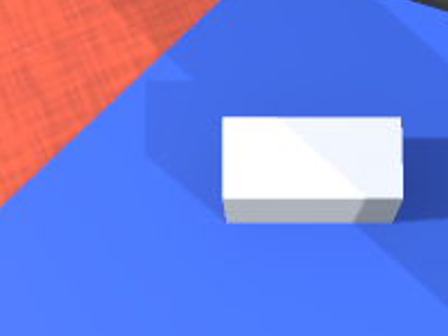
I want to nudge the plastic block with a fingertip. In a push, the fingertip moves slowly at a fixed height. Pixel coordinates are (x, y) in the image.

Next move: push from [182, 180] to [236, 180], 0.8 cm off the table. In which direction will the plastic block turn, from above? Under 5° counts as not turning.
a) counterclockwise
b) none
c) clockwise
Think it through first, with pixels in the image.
In the image, it goes mostly right.
The center of mass is at [310, 172]. Projected to the push's height, it's at [309, 180].
The push's line passes through the center of mass.
Pushing right, through the center of mass, slides it with almost no turn.
Answer: b
